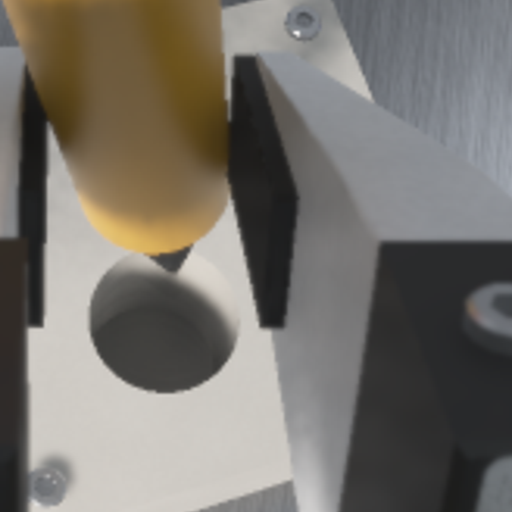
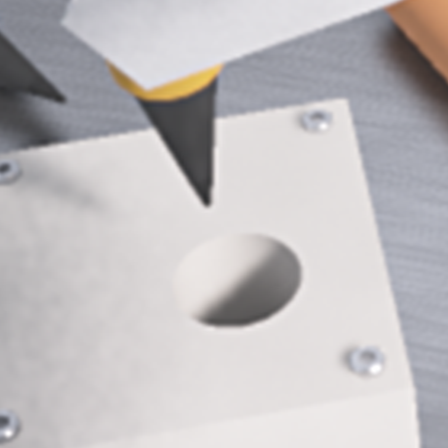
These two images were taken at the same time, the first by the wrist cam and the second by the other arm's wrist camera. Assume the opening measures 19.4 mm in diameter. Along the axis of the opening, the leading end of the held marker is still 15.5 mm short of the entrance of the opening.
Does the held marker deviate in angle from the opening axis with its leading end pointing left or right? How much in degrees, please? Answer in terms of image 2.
2° right

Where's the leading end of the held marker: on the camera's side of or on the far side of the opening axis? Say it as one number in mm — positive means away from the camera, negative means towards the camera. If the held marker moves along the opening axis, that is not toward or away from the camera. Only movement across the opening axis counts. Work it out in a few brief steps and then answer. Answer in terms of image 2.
Image 2: leading end at (207, 203), opening at (237, 279)
Image 1: leading end at (173, 267), opening at (164, 319)
Let g be the gap along the axis, d the offset away from image 2's camera, and s the offset to the right in image 2
s ≈ -2.0 mm
In image 2 it looks 11.4 mm out along the axis: 0.7 g + 0.71 d = 11.4
In image 1 it looks -0.7 mm across the axis (right is positive): 0.8 d + 0.61 s = -0.7
Solving: g = 15.6 mm, d = 0.6 mm
Answer: +0.6

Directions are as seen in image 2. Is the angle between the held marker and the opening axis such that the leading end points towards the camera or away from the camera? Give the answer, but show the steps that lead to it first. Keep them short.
If it were straight, the held marker would be seen about 47° from end-on
It's seen about 39° from end-on
Its back end leans 47 - 39 = 8° towards the camera, so its leading end points away from the camera
Answer: away

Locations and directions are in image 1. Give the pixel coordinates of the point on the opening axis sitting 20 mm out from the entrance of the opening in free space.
(177, 274)

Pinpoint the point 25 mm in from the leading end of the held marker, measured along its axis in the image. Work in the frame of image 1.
(158, 198)

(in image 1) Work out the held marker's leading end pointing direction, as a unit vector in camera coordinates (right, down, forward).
[0.09, 0.34, 0.94]

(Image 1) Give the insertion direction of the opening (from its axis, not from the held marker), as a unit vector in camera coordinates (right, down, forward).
[-0.05, 0.35, 0.93]

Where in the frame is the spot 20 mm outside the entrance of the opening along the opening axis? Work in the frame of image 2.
(217, 181)

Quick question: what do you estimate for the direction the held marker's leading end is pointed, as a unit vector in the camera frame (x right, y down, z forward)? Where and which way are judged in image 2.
[0.06, 0.62, 0.78]

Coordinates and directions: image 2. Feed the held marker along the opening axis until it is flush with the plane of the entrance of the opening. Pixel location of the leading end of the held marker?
(223, 278)

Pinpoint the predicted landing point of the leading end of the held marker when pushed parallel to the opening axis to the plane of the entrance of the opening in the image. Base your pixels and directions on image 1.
(163, 302)

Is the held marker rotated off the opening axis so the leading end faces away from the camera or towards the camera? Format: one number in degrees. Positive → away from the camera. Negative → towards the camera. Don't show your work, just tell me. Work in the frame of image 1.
+3

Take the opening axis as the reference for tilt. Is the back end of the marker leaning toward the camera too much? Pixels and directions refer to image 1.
Yes
